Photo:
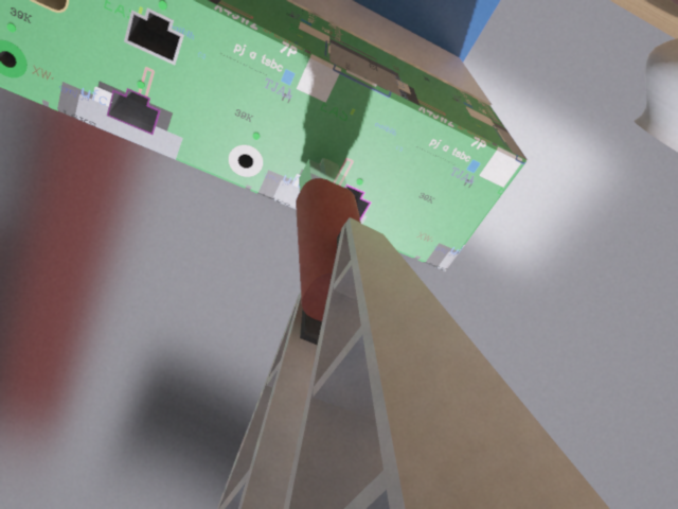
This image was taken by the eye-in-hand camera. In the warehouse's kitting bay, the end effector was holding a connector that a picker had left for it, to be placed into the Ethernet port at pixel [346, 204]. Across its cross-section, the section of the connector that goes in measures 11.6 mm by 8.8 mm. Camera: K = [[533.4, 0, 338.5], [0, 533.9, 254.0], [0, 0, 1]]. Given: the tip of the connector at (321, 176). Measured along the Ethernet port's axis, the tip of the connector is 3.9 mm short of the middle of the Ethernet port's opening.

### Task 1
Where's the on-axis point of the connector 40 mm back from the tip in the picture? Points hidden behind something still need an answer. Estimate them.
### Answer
(333, 255)

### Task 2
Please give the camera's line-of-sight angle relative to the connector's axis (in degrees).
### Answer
26.2 deg

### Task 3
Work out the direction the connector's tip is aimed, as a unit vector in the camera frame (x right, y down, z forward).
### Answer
[-0.09, -0.56, 0.82]

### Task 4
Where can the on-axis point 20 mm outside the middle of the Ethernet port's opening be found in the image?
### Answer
(347, 240)

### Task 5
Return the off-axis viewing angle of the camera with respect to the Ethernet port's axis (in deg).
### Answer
29.4 deg

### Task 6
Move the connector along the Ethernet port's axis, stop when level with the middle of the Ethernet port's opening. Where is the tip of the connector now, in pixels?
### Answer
(322, 170)

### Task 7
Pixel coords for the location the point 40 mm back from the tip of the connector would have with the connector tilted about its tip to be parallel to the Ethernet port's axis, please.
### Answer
(316, 256)

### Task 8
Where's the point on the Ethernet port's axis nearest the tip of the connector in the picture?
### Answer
(347, 210)

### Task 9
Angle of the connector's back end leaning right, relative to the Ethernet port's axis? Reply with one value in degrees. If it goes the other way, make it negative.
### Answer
5.4

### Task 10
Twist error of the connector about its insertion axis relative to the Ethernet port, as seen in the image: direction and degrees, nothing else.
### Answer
clockwise 3.2°

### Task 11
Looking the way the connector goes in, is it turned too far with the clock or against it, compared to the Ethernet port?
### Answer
With it

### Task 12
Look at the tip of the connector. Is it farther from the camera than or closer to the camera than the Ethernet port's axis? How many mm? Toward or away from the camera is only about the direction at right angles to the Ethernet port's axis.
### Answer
closer, 11.2 mm

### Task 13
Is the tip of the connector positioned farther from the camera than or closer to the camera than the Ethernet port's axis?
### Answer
closer
